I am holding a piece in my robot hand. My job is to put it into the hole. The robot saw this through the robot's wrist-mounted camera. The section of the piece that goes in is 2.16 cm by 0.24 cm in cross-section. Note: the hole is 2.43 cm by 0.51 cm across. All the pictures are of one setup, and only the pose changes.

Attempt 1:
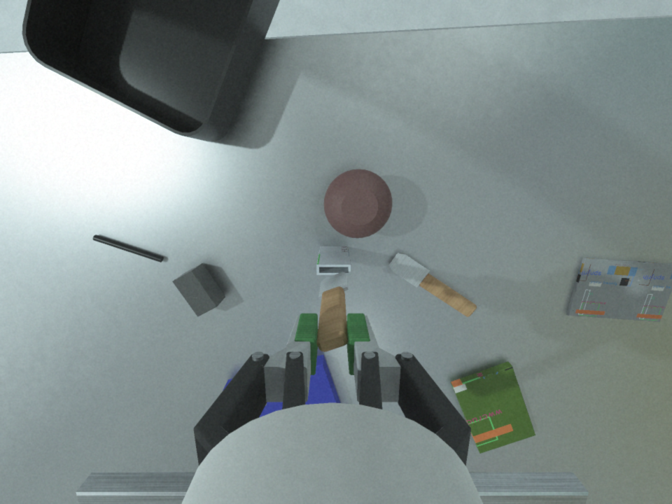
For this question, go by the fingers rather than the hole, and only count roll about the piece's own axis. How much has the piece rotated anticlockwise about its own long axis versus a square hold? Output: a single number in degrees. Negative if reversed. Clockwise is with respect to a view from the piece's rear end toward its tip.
21
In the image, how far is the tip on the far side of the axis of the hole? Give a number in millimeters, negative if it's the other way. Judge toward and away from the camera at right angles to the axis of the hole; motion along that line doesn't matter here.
4.2
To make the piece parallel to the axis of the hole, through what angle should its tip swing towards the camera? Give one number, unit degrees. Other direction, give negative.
0
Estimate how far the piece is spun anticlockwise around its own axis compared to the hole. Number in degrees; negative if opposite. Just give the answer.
21
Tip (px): [334, 275]
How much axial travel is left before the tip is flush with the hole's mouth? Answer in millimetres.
Unclear from this far: about 0 to 6 mm. A closer look would help.

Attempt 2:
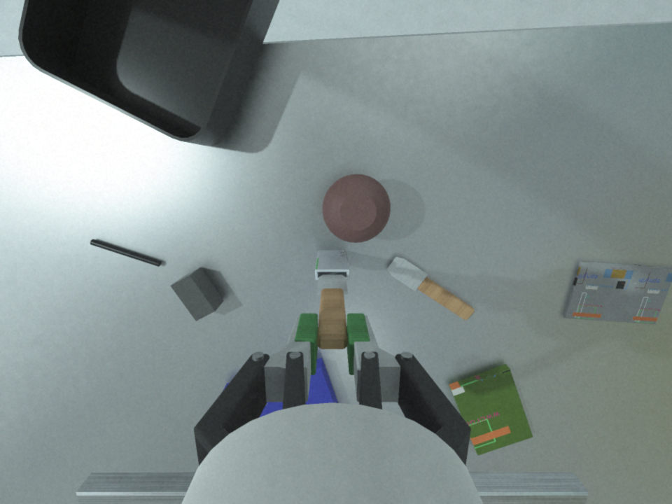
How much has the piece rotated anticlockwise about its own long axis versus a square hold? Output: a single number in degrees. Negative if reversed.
0
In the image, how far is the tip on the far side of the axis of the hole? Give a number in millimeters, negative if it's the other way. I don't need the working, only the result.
0.0
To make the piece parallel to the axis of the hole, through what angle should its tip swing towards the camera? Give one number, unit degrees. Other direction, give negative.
0
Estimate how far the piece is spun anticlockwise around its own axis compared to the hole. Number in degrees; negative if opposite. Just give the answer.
0
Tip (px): [332, 275]
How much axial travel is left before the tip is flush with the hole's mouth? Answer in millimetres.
Unclear from this far: about 0 to 5 mm. A closer look would help.

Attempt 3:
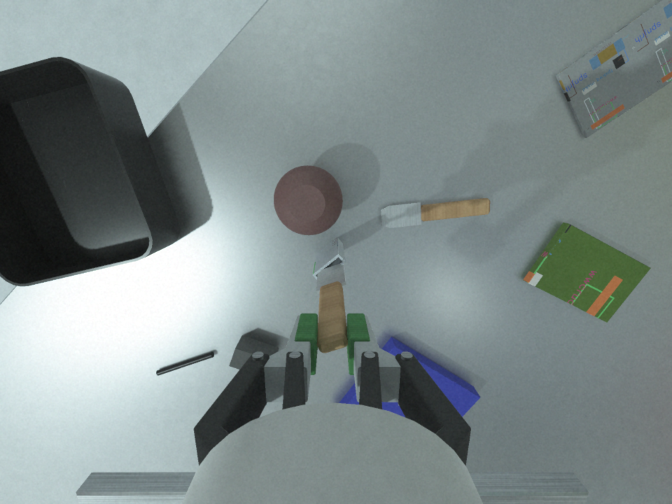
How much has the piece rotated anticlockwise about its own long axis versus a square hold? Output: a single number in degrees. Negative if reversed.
20
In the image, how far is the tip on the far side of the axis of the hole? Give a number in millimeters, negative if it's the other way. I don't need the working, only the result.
-1.5
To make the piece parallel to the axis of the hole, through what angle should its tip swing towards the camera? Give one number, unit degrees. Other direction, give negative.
-4
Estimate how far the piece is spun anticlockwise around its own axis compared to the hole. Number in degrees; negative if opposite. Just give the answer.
-20
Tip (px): [330, 267]
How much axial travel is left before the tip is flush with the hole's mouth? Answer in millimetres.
Unclear from this far: about 0 to 5 mm. A closer look would help.

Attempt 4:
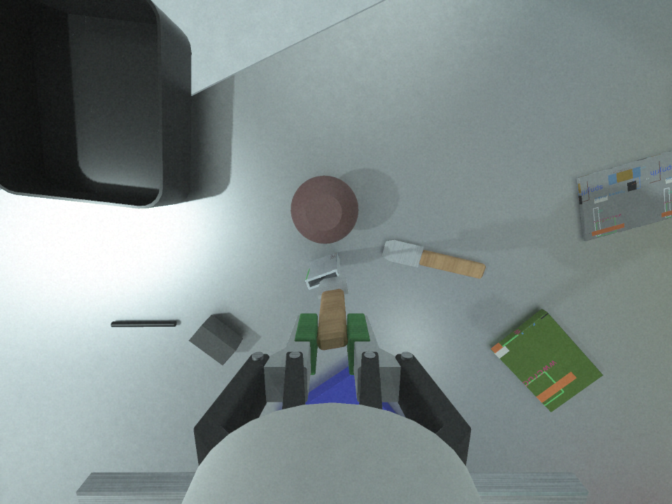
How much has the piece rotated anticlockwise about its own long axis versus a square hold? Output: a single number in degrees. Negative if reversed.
11
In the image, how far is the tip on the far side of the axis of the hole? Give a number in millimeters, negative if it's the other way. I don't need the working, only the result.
-2.8
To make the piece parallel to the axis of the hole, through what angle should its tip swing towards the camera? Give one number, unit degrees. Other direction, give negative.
-1
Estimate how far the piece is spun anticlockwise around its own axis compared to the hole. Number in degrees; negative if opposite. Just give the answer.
-10
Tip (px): [333, 277]
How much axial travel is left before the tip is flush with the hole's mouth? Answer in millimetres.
Unclear from this far: about 0 to 5 mm. A closer look would help.

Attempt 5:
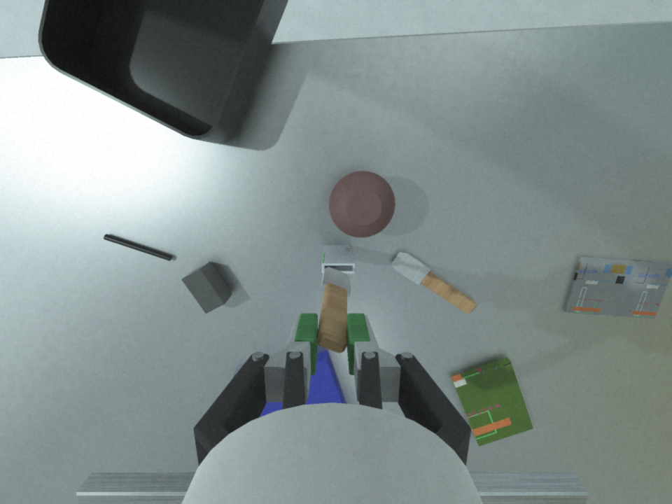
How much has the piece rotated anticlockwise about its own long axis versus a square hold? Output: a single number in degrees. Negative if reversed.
-22
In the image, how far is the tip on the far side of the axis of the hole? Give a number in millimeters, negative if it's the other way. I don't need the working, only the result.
-1.7
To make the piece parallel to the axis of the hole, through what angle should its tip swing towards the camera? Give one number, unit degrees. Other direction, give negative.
-2
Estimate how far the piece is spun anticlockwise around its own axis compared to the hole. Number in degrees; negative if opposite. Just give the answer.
-22
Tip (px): [337, 270]
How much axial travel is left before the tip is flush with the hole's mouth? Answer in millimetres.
Unclear from this far: about 0 to 15 mm. A closer look would help.

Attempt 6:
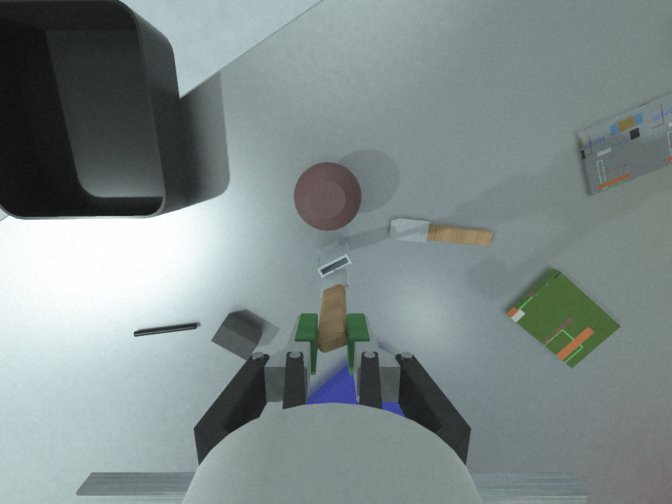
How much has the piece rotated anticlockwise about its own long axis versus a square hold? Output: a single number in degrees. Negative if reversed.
24
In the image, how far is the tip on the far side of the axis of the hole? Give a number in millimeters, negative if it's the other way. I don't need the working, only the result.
2.8
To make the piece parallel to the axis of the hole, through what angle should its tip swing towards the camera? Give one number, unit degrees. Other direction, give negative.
-1
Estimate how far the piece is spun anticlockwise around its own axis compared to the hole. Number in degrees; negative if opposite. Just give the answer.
-4
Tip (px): [335, 272]
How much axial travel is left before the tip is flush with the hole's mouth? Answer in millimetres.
Unclear from this far: about 0 to 11 mm. A closer look would help.

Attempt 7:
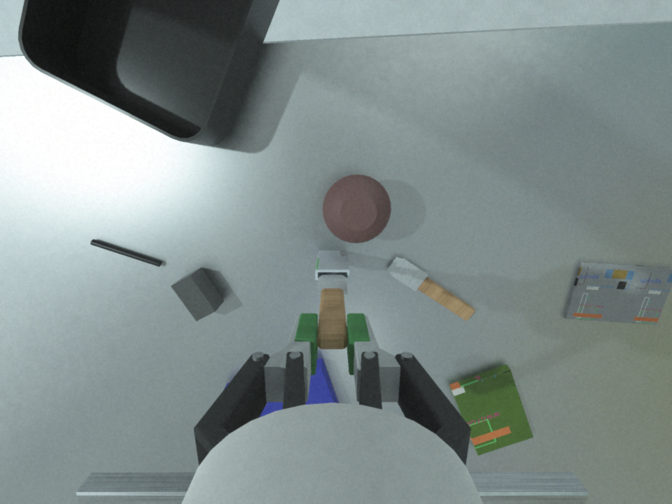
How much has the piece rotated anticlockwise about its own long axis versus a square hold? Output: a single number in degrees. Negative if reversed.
0
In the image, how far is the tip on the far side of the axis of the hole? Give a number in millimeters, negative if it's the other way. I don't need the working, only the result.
-0.3
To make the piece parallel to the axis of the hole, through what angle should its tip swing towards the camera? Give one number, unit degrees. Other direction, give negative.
0
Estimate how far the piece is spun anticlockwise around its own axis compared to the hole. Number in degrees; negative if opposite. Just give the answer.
0
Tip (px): [332, 275]
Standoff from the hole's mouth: 1.0 mm

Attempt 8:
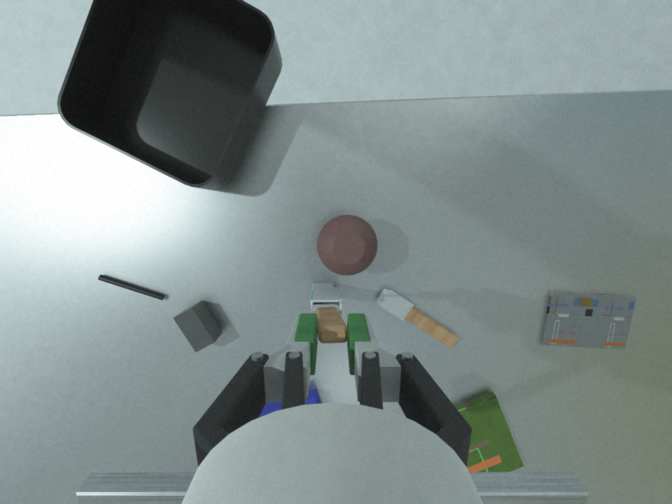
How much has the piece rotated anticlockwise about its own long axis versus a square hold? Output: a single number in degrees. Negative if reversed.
1
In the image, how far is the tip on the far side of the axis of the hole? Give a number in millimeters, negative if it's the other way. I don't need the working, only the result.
-6.8
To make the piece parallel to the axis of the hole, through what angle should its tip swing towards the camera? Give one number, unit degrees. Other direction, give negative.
9
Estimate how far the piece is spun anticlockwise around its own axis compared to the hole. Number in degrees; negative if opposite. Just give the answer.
0
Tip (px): [324, 305]
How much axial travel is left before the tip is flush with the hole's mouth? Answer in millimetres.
Unclear from this far: about 0 to 26 mm. A closer look would help.
